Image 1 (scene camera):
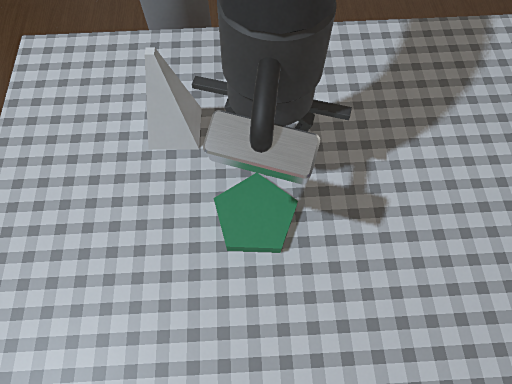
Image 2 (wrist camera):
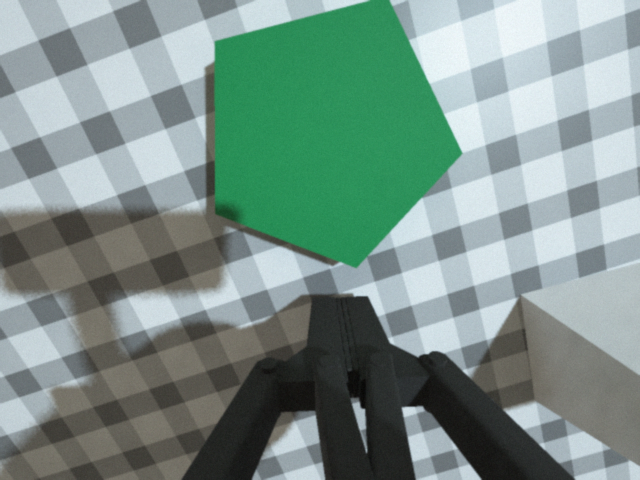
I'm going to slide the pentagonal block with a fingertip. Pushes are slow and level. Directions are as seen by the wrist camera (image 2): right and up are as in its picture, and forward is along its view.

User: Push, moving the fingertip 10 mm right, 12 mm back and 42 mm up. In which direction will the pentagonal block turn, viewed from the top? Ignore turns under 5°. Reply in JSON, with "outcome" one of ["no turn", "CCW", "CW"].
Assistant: {"outcome": "CCW"}

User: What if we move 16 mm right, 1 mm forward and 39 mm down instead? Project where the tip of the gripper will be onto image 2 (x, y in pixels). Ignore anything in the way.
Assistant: (384, 413)
